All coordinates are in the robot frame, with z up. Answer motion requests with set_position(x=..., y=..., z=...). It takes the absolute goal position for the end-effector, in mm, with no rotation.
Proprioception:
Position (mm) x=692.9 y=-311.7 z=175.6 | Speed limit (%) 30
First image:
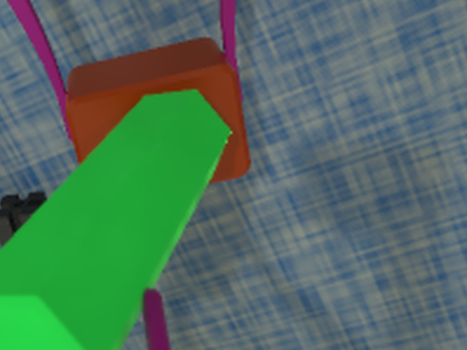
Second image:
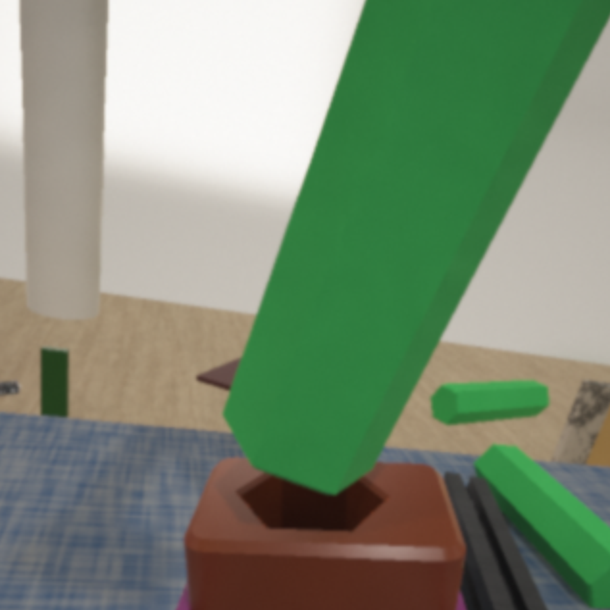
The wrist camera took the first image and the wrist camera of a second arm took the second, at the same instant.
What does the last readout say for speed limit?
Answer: 30%

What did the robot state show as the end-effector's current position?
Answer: x=692.9 y=-311.7 z=175.6

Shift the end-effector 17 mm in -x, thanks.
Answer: set_position(x=675.9, y=-311.7, z=175.6)
